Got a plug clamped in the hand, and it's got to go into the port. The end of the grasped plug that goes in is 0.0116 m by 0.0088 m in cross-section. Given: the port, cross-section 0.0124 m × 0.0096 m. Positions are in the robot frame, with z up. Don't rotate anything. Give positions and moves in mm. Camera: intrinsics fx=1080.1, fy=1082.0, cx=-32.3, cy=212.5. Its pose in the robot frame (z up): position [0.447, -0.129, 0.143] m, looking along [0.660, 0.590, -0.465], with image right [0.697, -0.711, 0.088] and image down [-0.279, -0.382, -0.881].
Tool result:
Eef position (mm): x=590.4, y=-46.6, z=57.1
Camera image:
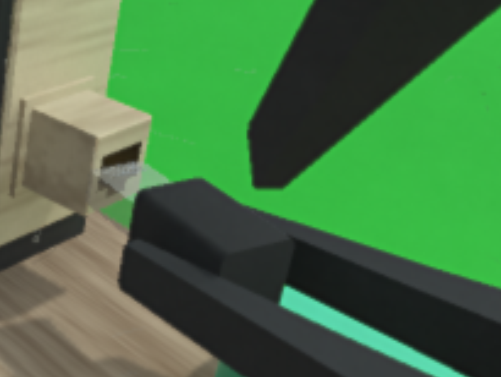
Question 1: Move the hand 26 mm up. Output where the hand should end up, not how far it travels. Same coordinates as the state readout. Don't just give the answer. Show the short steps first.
Now at x=590.4, y=-46.6, z=57.1
Move by x=0.0, y=0.0, z=26.0
x: 590.4 + 0.0 = 590.4
y: -46.6 + 0.0 = -46.6
z: 57.1 + 26.0 = 83.1
Answer: x=590.4, y=-46.6, z=83.1
